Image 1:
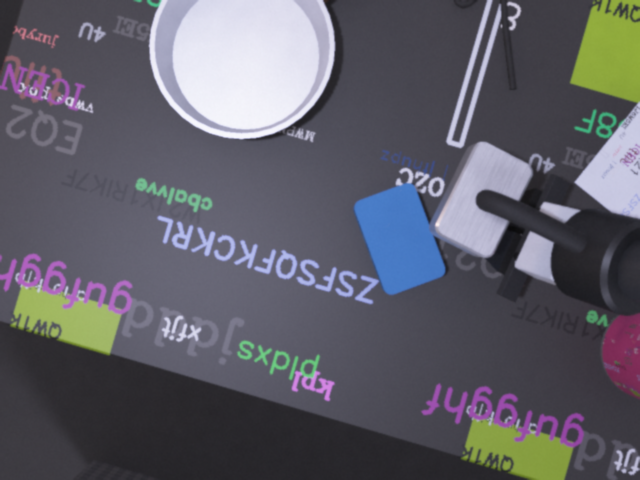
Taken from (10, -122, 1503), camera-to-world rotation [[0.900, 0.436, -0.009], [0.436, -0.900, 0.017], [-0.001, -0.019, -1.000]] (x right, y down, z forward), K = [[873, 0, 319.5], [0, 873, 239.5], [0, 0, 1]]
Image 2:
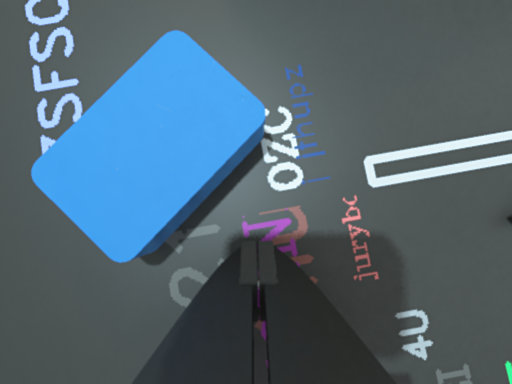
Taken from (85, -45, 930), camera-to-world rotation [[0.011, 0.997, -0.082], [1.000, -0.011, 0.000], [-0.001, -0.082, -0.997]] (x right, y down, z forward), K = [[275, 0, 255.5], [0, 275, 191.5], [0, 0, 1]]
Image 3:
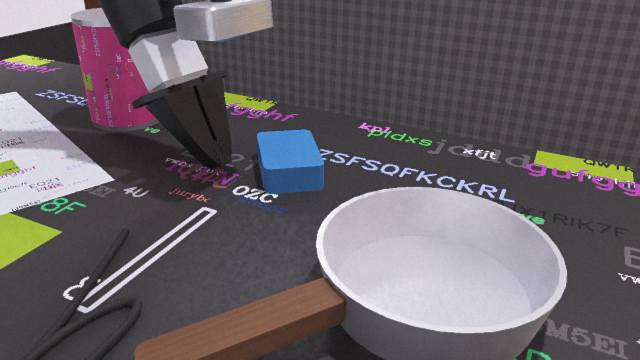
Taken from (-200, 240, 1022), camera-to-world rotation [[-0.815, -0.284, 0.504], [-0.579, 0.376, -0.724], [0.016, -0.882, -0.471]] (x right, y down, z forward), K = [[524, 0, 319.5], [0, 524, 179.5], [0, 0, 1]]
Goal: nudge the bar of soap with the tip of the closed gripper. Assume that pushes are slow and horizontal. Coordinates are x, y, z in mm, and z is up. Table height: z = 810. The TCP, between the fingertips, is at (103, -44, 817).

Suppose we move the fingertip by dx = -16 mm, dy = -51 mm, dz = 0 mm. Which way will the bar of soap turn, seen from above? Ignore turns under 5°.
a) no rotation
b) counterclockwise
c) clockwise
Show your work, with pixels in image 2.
The push goes from (257, 258) to (133, 219).
In image 2, it goes mostly left.
The center of mass is at (160, 149). Projected to the push's height, it's at (163, 152).
The push's line passes below the center of mass.
Pushing left, below the center of mass, turns it clockwise.
Answer: c

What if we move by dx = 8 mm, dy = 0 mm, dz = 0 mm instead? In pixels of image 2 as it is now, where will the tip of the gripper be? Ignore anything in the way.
(257, 279)

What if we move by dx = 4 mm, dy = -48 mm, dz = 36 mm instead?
(79, 296)

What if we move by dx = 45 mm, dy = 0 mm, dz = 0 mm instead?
(259, 375)
